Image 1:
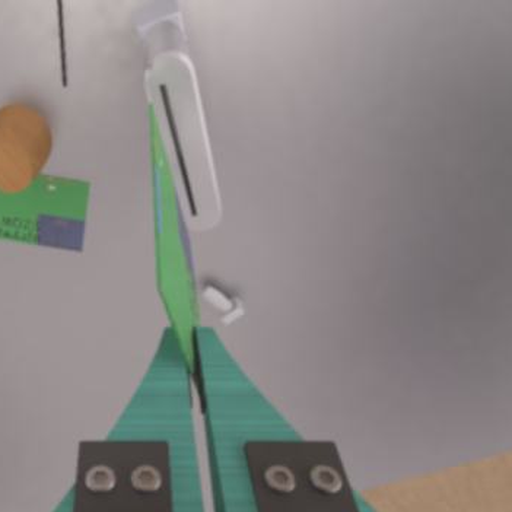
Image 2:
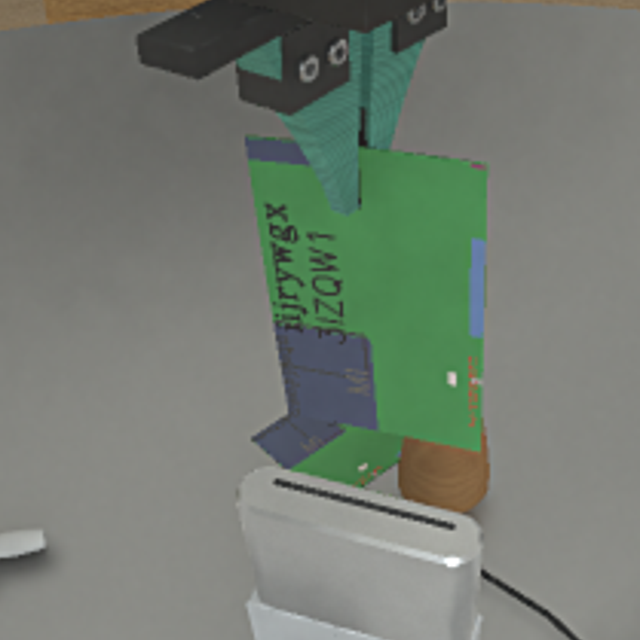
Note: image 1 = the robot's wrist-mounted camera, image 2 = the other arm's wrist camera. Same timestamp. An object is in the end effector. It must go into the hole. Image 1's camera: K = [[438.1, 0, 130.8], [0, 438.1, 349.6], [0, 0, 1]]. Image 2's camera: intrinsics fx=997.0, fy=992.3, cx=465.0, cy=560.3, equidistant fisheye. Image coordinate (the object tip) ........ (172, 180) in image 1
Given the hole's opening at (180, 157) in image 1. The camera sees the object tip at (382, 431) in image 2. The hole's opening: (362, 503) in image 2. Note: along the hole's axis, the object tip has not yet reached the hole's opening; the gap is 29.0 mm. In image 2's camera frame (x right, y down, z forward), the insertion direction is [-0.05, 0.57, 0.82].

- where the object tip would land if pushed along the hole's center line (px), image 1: (168, 147)
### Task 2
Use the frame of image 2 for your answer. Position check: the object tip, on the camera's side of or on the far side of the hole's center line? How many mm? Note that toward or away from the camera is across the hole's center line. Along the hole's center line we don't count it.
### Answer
far side, 1.5 mm
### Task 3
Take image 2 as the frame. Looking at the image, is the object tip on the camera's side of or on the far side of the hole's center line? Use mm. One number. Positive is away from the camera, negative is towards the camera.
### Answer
1.5
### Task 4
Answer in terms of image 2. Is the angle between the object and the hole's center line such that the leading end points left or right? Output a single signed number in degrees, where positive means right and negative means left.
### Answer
2
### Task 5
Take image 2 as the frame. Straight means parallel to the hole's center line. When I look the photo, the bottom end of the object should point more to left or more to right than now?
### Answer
left
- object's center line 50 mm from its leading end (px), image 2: (371, 281)
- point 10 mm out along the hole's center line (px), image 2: (360, 481)
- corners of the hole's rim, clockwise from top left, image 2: (274, 478), (455, 524), (453, 530), (271, 484)
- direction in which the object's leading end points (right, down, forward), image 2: [-0.01, 0.60, 0.80]
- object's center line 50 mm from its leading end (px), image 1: (181, 270)
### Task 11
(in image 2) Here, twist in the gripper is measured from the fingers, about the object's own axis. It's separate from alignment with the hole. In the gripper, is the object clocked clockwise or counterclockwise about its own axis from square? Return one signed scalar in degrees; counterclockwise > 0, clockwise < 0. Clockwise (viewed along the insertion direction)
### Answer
18
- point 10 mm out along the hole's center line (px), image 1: (182, 167)
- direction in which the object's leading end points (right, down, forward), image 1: [0.01, -0.76, 0.65]
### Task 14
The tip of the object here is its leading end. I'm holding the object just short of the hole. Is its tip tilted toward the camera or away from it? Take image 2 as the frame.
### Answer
Toward the camera.
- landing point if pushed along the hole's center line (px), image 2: (384, 498)
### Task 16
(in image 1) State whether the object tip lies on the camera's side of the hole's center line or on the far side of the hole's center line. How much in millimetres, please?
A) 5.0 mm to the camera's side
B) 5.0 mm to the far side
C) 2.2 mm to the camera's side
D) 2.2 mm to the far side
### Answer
A
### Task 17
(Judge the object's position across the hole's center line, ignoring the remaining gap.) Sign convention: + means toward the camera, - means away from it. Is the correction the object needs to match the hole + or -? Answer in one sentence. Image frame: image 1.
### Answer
The correction is -.
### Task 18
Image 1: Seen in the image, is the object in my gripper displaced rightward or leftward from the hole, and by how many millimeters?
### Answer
Leftward, 4.3 mm
